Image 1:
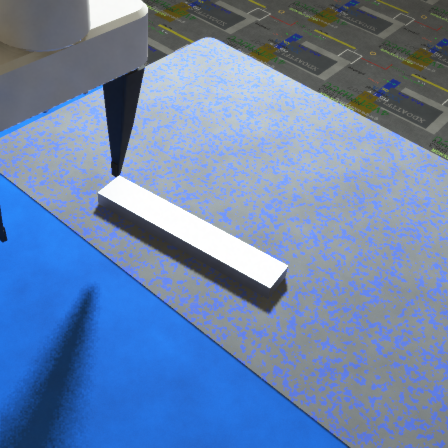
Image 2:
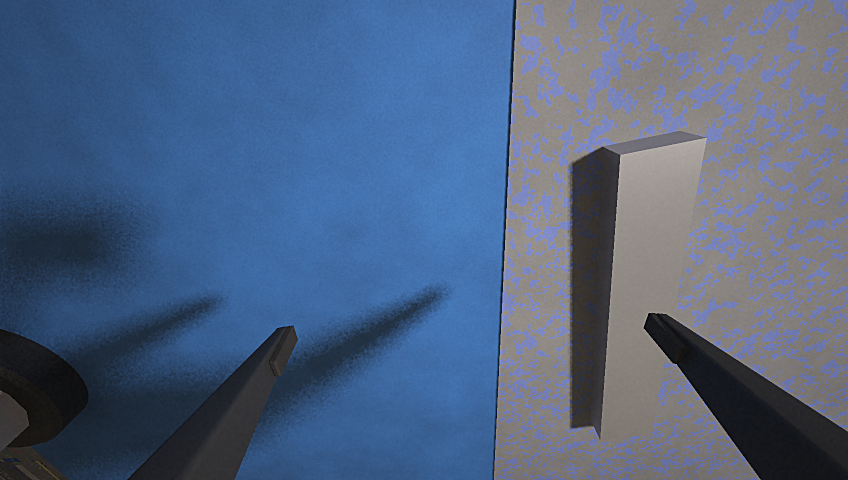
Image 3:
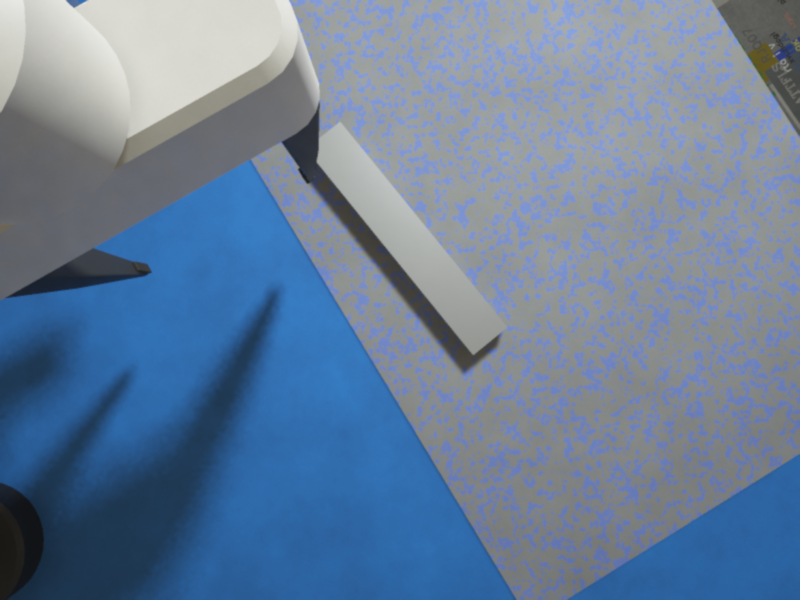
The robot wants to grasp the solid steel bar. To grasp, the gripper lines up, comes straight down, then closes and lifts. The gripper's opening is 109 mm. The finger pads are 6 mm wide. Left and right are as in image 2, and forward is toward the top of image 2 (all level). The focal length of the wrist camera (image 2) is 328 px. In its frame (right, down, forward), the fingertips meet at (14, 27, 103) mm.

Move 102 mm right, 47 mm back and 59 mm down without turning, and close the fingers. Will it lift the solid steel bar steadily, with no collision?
Yes
